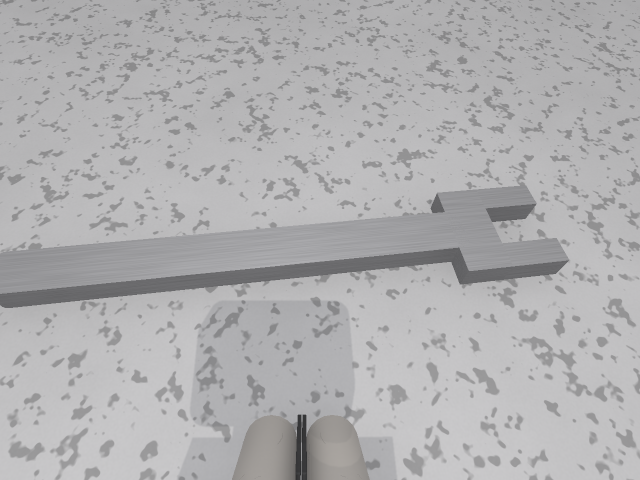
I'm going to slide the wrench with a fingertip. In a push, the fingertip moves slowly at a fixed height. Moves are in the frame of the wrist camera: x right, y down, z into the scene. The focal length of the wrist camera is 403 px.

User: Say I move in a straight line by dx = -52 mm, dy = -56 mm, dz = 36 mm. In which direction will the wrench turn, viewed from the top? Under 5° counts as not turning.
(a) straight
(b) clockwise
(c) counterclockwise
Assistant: b

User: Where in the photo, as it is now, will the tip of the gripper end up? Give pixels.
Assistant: (156, 229)

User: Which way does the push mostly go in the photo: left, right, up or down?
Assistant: up

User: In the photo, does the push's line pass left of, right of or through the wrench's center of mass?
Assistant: Left of it
